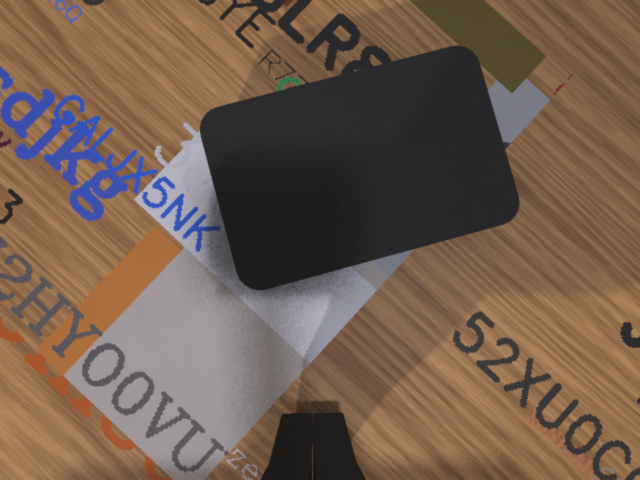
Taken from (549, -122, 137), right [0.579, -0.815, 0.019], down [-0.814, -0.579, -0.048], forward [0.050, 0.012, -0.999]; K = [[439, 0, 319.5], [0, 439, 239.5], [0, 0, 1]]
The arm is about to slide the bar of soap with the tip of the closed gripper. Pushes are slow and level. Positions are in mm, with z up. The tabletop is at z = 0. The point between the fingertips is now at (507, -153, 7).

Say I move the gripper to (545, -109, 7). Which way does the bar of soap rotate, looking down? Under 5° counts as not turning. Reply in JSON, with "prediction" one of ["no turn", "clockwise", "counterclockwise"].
{"prediction": "clockwise"}
